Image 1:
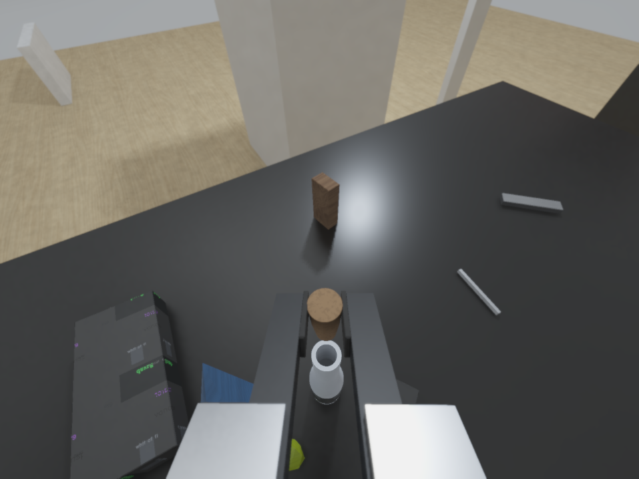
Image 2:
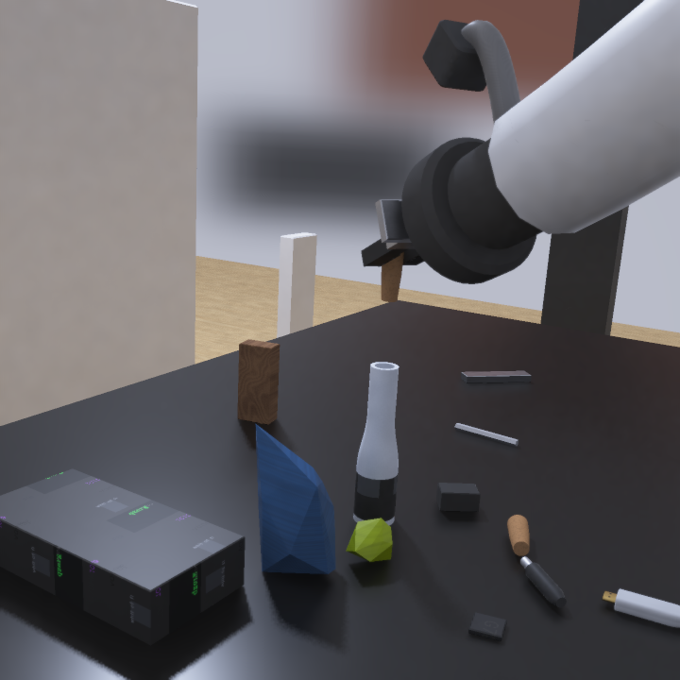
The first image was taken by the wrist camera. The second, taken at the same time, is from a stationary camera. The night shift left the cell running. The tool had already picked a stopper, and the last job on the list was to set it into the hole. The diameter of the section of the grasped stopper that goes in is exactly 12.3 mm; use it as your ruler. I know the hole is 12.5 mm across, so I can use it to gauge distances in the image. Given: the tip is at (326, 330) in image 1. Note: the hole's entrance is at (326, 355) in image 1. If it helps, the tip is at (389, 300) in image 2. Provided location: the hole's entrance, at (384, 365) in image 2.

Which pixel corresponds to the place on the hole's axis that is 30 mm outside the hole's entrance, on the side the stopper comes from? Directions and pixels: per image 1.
(326, 338)

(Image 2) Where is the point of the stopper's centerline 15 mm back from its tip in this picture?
(391, 275)

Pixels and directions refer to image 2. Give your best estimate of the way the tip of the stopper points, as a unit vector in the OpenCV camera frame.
[-0.07, 0.95, 0.31]

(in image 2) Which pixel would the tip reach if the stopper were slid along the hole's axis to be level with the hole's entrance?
(384, 365)

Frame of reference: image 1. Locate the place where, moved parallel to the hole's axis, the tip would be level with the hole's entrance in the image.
(326, 355)

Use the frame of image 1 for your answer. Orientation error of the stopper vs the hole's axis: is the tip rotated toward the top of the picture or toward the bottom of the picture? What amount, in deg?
3° up

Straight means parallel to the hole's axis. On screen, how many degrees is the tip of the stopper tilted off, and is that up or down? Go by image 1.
3°, up
